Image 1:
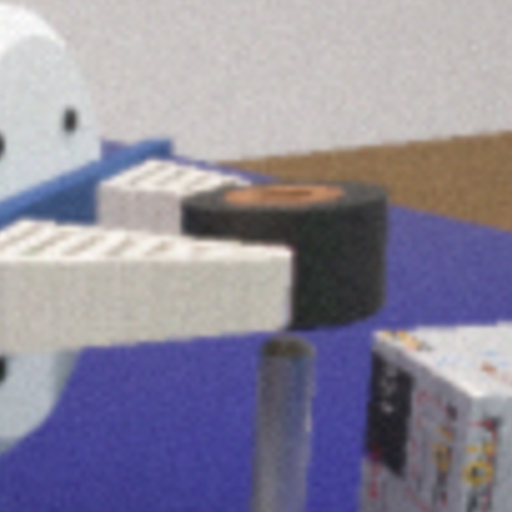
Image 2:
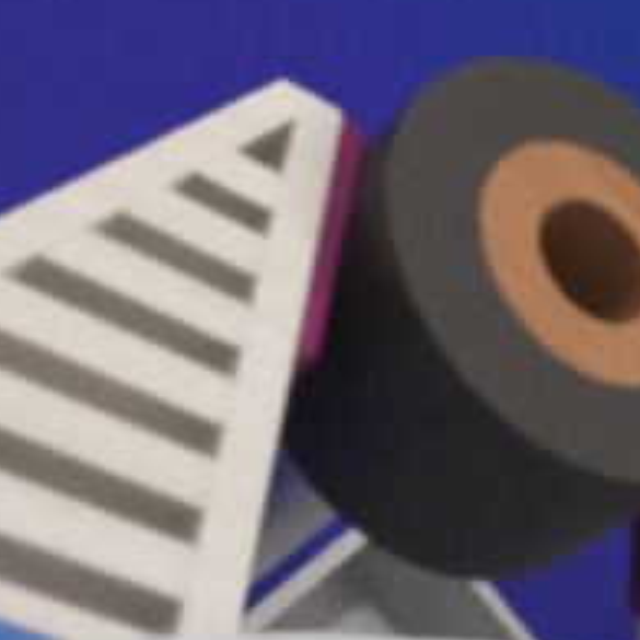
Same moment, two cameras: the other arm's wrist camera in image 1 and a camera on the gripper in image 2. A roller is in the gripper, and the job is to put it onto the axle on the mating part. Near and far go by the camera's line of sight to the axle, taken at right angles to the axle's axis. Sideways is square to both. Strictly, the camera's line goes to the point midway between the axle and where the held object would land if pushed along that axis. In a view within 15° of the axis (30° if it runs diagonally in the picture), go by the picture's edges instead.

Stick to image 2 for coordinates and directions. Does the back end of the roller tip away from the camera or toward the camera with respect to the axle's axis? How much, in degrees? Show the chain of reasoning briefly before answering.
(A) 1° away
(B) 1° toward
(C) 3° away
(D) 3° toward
If it were straight, the roller would be seen about 45° from end-on
It's seen about 42° from end-on
Its back end leans 45 - 42 = 3° toward the camera, so its leading end points away from the camera
=> D
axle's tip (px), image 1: (287, 338)
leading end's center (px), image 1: (281, 308)
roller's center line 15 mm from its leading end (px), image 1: (282, 220)
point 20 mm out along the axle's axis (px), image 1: (295, 223)
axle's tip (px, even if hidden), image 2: (392, 395)
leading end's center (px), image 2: (444, 379)
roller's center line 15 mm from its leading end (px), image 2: (560, 289)
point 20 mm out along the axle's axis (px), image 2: (545, 266)
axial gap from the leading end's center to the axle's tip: 5.6 mm
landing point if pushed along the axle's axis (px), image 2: (404, 412)
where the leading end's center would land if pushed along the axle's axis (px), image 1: (279, 339)
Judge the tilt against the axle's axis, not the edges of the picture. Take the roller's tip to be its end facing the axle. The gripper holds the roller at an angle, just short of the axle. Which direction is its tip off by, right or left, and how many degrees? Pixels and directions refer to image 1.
Right, 3 degrees
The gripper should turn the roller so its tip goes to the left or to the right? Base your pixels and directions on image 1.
So the tip goes to the left.
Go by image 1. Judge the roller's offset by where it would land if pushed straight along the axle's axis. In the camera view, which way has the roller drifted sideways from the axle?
To the left
